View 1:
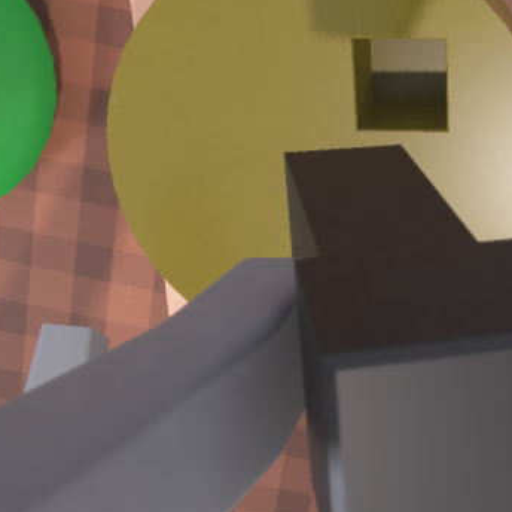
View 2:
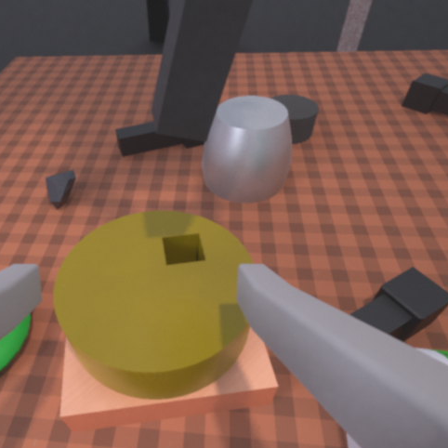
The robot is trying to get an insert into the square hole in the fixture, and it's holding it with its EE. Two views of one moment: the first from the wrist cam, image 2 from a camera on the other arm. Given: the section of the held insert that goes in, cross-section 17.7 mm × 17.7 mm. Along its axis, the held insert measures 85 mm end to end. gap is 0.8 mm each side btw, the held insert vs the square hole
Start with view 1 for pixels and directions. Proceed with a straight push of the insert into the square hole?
No. Tilt the insert's rear end 16° to the left, pivoting on its leading end. Move the insert 1.1 mm to the right and 4.7 mm toward the top of the picture. Then slide it straight in.

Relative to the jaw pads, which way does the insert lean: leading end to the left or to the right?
left
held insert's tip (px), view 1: (346, 204)
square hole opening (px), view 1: (400, 85)
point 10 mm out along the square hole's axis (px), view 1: (395, 95)
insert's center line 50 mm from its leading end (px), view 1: (405, 324)
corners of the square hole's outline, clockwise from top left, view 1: (352, 39), (445, 39), (447, 130), (357, 130)
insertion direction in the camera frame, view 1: [0.00, -0.36, 0.93]
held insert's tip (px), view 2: (178, 125)
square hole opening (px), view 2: (183, 248)
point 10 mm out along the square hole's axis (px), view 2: (182, 233)
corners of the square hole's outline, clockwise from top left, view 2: (162, 237), (198, 232), (205, 259), (166, 264)
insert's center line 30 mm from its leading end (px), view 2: (203, 28)
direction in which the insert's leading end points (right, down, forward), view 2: [-0.23, 0.67, 0.70]
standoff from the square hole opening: 67.7 mm
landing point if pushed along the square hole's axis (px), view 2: (182, 255)
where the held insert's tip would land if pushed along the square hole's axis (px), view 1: (396, 107)

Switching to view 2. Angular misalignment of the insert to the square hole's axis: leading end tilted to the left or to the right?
left
